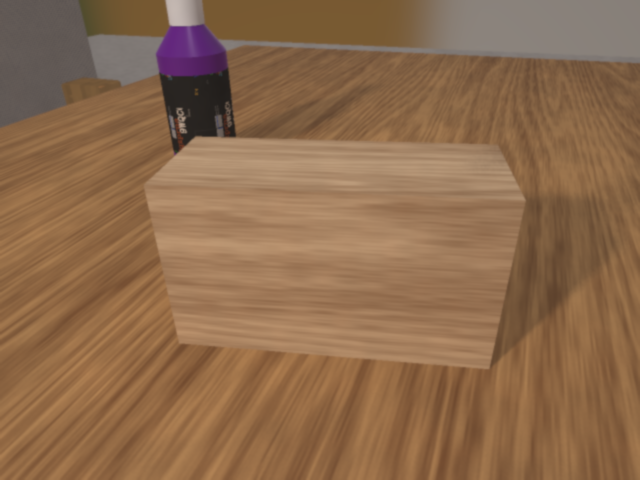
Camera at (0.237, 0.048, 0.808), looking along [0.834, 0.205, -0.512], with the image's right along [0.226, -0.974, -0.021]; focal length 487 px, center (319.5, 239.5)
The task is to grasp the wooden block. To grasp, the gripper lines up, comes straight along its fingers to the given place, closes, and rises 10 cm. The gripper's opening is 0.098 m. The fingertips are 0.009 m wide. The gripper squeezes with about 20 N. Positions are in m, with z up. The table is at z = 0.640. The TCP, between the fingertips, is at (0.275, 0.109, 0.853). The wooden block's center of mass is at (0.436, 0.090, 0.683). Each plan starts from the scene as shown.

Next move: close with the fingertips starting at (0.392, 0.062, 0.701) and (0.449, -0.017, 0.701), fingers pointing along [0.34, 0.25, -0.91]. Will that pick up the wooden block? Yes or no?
No

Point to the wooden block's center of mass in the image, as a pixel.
(334, 246)

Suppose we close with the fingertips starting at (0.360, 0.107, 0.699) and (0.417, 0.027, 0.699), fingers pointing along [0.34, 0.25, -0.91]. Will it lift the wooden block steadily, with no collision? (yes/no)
no
